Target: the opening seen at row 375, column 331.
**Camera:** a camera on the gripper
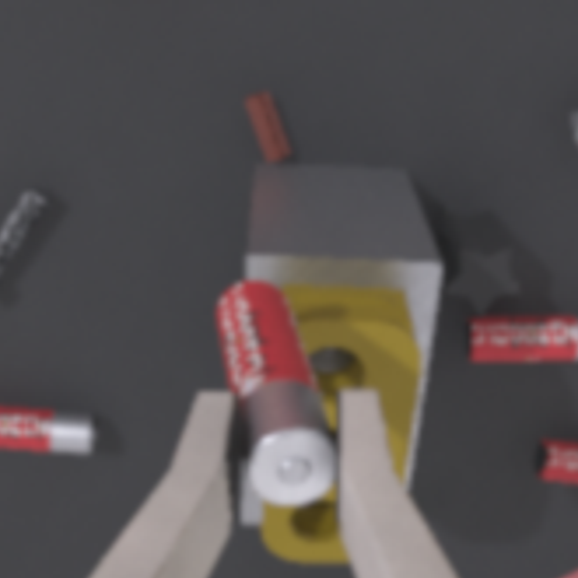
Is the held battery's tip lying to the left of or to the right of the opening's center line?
Left
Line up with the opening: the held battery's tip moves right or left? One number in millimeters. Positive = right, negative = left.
21
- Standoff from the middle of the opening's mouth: 13 mm
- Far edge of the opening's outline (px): (331, 403)
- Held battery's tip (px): (253, 312)
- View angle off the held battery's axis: 28.5°
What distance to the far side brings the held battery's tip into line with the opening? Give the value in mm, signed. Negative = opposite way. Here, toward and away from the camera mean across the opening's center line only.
28
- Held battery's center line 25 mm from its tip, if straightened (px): (250, 363)
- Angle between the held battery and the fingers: 11.4°
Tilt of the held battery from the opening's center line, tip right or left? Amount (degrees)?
8.6° left
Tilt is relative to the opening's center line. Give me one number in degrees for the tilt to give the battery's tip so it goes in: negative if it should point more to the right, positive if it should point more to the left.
-8.6°
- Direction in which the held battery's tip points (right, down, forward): [-0.16, -0.57, 0.81]
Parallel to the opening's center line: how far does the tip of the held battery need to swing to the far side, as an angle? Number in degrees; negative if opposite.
0.0
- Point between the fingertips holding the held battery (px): (288, 424)
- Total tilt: 8.6°
